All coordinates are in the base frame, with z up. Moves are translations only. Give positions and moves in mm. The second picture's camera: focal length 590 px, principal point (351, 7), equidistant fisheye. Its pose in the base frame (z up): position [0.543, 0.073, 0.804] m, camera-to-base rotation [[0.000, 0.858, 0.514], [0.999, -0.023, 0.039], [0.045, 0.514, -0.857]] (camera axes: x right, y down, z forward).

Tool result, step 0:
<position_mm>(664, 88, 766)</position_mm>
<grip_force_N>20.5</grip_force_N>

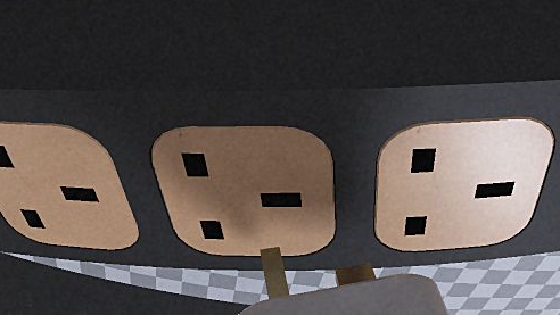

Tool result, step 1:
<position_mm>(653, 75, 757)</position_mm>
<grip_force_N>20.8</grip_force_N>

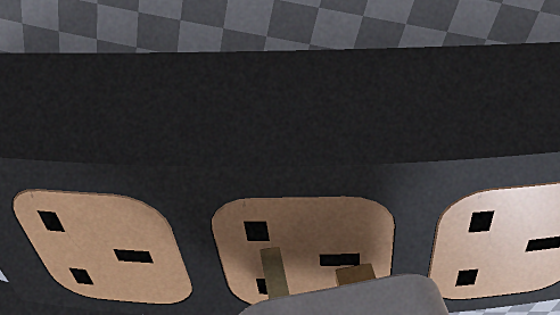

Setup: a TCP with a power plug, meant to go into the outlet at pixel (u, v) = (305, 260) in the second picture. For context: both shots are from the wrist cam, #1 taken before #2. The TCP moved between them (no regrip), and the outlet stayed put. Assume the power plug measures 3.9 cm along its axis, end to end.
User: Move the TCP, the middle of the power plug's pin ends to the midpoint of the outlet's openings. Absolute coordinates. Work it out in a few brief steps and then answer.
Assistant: Now at (653, 75, 757)
Move by (-1, -3, -3)
x: 653 - 1 = 652
y: 75 - 3 = 72
z: 757 - 3 = 754
=> (652, 72, 754)

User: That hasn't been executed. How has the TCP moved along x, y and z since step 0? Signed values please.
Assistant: (-11, -13, -9)
